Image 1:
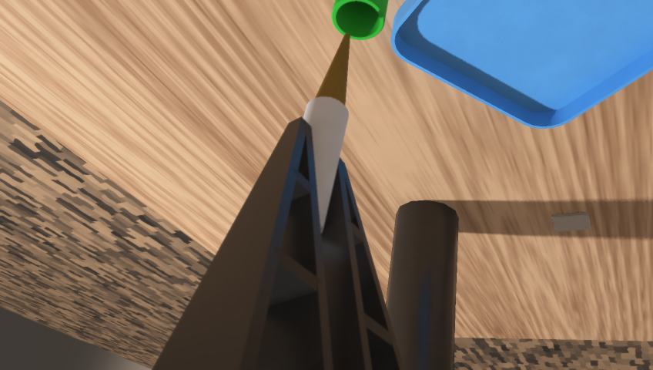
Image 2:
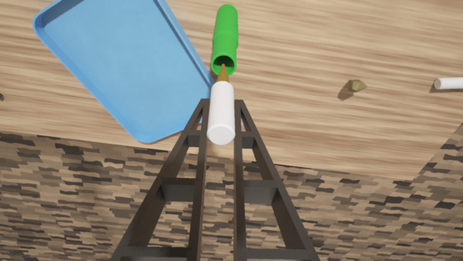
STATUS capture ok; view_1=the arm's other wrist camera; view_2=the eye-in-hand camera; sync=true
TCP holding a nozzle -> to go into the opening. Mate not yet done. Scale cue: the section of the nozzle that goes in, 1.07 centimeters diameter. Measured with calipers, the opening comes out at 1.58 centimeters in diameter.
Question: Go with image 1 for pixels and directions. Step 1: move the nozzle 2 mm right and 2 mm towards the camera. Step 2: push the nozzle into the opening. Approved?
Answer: Yes. It's already straight, so go ahead.

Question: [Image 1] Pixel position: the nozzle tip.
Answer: (347, 35)

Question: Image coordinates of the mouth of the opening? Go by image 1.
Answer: (357, 19)

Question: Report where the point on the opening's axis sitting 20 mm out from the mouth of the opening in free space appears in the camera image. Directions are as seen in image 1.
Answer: (349, 59)

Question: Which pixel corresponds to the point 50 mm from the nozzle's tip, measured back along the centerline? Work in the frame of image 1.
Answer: (318, 148)

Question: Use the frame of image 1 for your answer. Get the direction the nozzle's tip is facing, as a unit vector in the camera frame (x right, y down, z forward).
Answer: [0.19, -0.82, 0.53]

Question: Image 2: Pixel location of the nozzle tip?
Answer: (223, 65)

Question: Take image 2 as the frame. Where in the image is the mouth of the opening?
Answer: (223, 65)

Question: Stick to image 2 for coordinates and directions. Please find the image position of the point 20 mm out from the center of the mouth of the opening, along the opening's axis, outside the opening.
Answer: (222, 78)

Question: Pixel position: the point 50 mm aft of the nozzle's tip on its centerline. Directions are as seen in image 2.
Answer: (222, 104)

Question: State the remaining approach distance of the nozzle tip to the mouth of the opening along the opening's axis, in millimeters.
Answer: 6 mm

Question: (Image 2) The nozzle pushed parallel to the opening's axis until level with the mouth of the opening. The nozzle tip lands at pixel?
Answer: (223, 61)

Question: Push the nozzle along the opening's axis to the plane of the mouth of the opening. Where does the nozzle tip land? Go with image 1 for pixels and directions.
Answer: (350, 23)

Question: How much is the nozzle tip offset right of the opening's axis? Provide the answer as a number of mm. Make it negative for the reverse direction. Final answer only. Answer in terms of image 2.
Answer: 0

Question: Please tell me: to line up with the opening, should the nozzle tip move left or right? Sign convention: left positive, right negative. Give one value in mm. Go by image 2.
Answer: 0
